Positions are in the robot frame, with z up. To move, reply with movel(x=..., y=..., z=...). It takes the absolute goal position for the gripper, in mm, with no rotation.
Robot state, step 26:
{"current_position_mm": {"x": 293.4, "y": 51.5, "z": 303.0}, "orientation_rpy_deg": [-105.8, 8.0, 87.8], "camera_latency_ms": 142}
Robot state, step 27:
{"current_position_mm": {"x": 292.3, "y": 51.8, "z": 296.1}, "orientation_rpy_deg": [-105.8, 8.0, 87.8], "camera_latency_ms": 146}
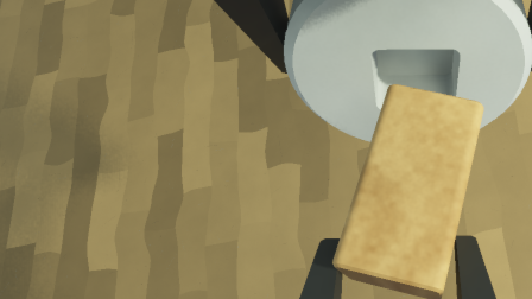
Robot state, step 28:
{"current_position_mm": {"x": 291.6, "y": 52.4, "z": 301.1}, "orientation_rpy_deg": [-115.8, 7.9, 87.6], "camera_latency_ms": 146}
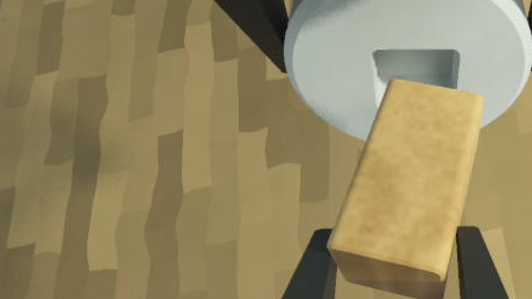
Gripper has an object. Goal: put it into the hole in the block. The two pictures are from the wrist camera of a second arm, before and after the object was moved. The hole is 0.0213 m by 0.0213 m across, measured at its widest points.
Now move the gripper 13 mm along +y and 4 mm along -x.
movel(x=287.6, y=65.4, z=301.1)
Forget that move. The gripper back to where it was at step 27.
movel(x=292.3, y=51.8, z=296.1)
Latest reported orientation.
[-115.8, 7.9, 87.6]
